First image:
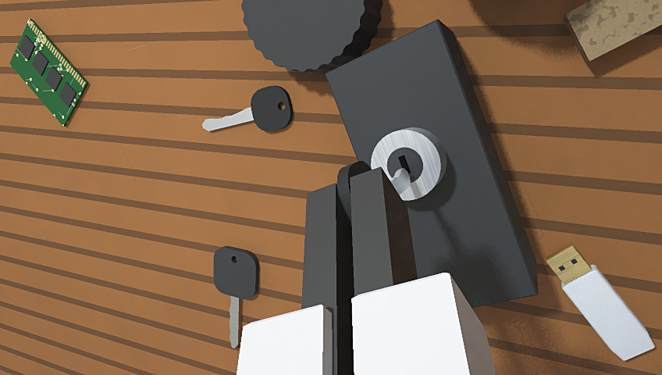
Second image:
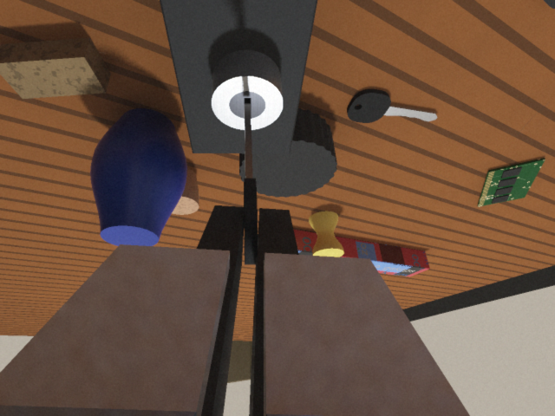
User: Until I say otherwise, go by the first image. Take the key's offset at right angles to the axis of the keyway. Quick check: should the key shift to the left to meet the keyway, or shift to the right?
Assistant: It should shift to the left.
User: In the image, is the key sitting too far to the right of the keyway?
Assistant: Yes
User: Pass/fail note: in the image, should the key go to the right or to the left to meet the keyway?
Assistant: To the left
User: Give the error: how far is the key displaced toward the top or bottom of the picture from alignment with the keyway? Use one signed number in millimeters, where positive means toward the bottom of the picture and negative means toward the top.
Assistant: +2.9 mm
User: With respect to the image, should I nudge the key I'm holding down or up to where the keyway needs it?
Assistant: up
